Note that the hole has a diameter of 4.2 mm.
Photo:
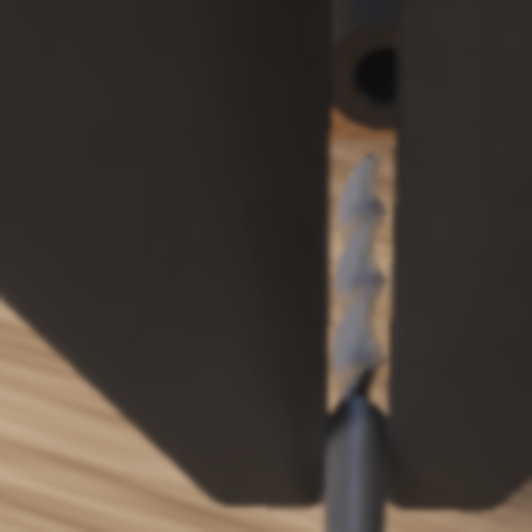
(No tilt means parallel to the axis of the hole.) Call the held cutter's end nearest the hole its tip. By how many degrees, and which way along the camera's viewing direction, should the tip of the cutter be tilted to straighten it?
9° toward the camera

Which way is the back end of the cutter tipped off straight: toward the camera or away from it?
The back end is tipped toward the camera.

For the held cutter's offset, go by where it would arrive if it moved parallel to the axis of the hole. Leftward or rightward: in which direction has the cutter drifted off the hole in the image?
Leftward

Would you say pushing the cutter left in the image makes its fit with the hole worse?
Yes
